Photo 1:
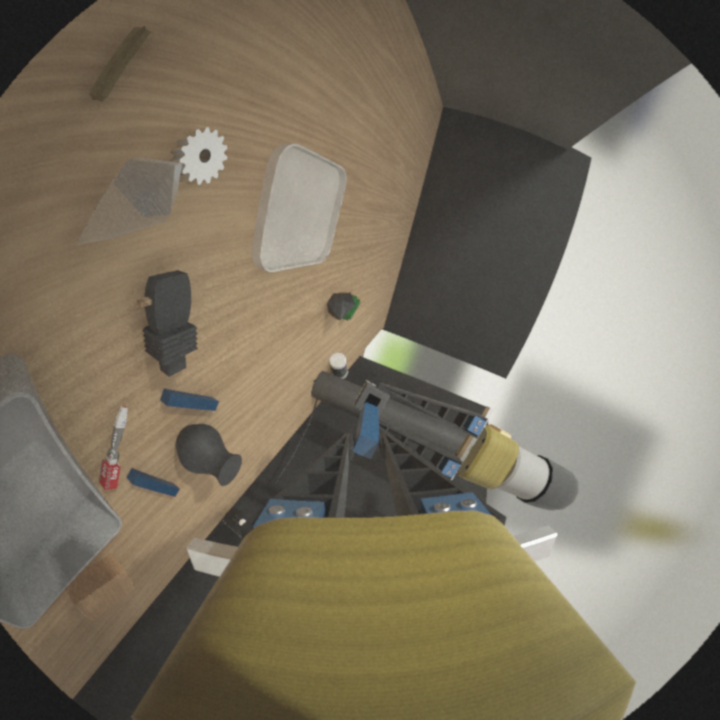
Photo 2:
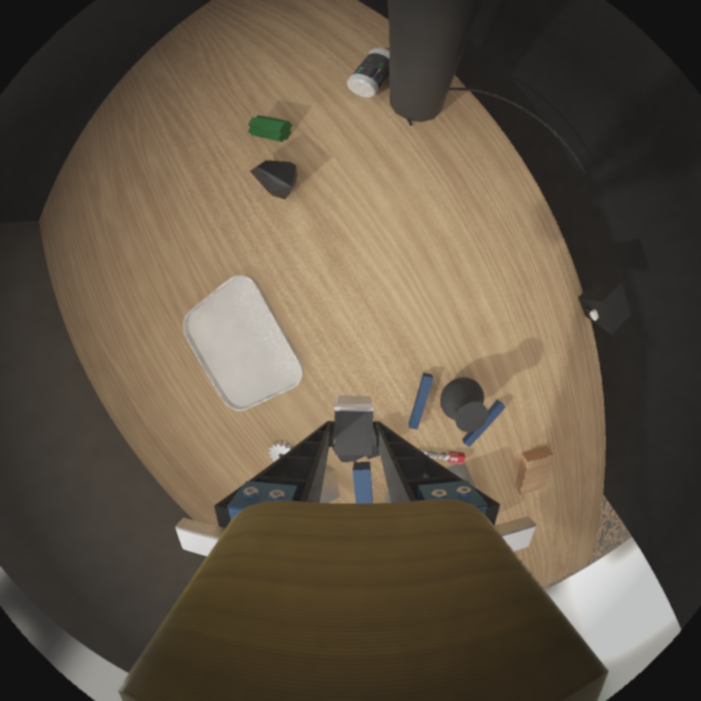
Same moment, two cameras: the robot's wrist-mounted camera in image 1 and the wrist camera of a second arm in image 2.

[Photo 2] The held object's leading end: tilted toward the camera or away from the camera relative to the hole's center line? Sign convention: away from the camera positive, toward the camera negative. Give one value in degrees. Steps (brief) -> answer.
Leading end at (361, 465)
30 mm back along its center line: (364, 497)
If it were straight, that would be at (360, 497)
The difference has a component of 0.2 px away from the camera
At about 0.73 px/mm, that's 0.2 / 0.73 = 0.3 mm
Its rear end leans asin(0.3 / 30) = 1° that way, so its leading end points toward the camera
Answer: -1

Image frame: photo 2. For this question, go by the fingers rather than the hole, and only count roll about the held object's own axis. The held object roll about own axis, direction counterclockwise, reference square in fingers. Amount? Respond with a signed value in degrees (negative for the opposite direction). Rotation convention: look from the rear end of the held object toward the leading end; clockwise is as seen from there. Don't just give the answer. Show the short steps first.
Across its leading end, its midline runs from (353, 466) to (370, 465)
Square in the fingers, that would run from (354, 464) to (369, 467)
So it's rolled about 25° clockwise
Answer: -25

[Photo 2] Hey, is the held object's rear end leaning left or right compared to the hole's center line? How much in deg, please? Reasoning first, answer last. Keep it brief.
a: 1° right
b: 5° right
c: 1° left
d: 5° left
Leading end at (361, 465)
30 mm back along its center line: (364, 497)
If it were straight, that would be at (360, 497)
The difference has a component of 3.5 px right
At about 1.29 px/mm, that's 3.5 / 1.29 = 2.7 mm
Its rear end leans asin(2.7 / 30) = 5° that way, so its leading end points left
Answer: b

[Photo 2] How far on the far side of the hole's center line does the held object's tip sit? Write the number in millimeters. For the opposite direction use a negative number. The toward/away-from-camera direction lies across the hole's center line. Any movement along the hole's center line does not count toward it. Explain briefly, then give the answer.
Leading end at (361, 465), hole at (353, 447)
Gap along the axis ≈ 15.3 mm
Pushed straight in, it lands at (362, 447)
Its miss has a component of 0.3 px away from the camera
Scale that way ≈ 0.6 px/mm
Offset = 0.3 / 0.6 = 0.5 mm
Answer: 0.5
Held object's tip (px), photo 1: (369, 411)
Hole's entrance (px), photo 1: (372, 402)
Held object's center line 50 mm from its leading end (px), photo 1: (367, 430)
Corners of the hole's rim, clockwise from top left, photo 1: (369, 392), (381, 399), (374, 411), (362, 404)
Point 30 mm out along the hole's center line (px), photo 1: (373, 408)
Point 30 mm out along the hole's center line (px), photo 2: (352, 482)
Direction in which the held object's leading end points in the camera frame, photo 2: [-0.08, -0.99, -0.09]
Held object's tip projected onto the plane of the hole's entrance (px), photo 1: (368, 407)
